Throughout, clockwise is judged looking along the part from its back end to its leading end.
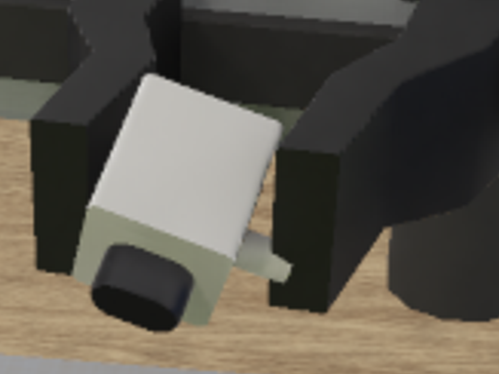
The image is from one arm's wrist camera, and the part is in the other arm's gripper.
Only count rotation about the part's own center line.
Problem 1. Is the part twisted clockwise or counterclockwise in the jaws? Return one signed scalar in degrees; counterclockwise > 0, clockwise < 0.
19.4
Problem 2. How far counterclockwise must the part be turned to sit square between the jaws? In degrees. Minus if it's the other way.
-19.4
